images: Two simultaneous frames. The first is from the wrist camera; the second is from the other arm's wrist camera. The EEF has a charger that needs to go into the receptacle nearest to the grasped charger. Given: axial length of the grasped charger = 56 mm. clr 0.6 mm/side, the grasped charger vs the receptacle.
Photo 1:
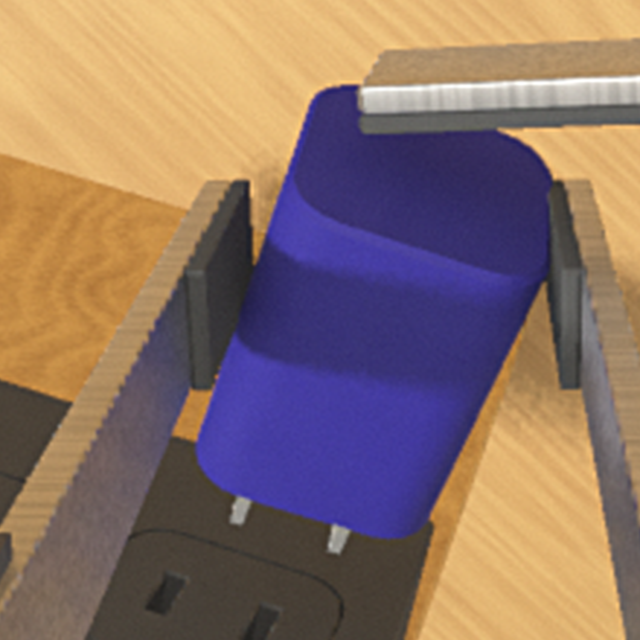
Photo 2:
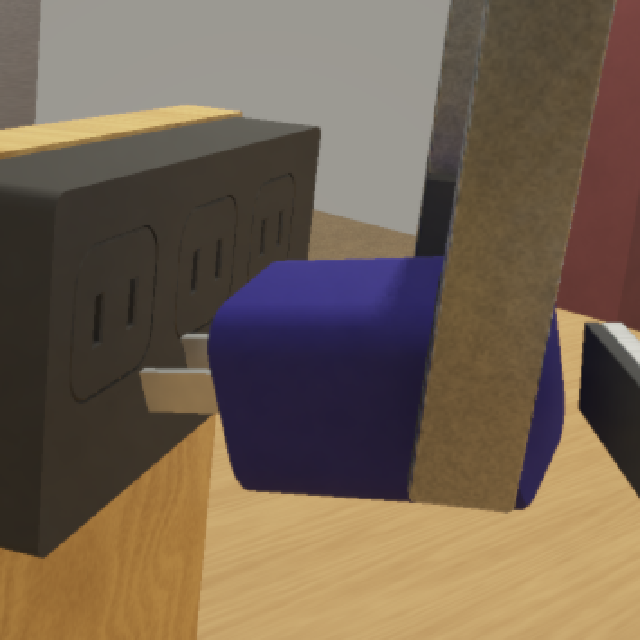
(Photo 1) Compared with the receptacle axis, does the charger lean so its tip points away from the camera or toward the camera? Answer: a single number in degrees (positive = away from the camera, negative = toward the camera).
13
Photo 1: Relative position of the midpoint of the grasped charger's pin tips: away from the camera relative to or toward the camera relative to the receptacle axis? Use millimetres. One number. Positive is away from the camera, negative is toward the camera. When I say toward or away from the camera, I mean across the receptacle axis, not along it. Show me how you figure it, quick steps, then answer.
Photo 1: tip at (288, 520), receptacle at (213, 608)
Photo 2: tip at (165, 371), receptacle at (116, 311)
Let g be the gap along the axis, d the offset away from photo 1's camera, and s the offset to the right in photo 1
s ≈ 6.8 mm
In photo 1 it looks 11.8 mm out along the axis: 0.78 g + 0.63 d - 0.01 s = 11.8
In photo 2 it looks 7.6 mm across the axis (down is positive): 0.88 d + 0.47 s = 7.6
Solving: g = 11.2 mm, d = 5.0 mm
Answer: 5.0
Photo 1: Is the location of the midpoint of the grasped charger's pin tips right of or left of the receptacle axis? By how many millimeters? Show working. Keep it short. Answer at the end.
Tip at (288, 520), receptacle at (213, 608)
Gap along the axis ≈ 11.2 mm
Pushed straight in, it lands at (272, 592)
Its miss has a component of 54.1 px right
Scale that way ≈ 7.9 px/mm
Offset = 54.1 / 7.9 = 6.8 mm
Answer: Right, 6.8 mm
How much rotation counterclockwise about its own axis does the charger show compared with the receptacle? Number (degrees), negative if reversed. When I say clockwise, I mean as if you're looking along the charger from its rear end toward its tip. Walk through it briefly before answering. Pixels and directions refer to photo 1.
Across its tip, its midline runs from (234, 504) to (342, 536)
Matched to the receptacle, that would run from (238, 497) to (339, 544)
So it's rolled about 11° counterclockwise
Answer: 11
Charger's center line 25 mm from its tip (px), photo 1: (344, 382)
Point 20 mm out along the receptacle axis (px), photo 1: (242, 473)
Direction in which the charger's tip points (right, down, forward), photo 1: [-0.33, 0.79, 0.52]
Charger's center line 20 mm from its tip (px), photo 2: (284, 373)
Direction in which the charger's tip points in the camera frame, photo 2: [-0.89, 0.01, 0.46]
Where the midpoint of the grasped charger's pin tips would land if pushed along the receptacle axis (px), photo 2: (98, 358)
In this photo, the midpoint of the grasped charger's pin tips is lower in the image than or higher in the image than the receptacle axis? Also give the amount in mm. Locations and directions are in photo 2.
Lower, 7.7 mm
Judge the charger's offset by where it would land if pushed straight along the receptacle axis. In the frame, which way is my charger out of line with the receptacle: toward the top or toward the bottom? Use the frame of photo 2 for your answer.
bottom
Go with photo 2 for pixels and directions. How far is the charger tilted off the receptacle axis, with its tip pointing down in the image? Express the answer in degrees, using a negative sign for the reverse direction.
9
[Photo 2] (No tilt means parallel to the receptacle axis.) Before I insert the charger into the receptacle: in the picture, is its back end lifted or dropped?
Lifted
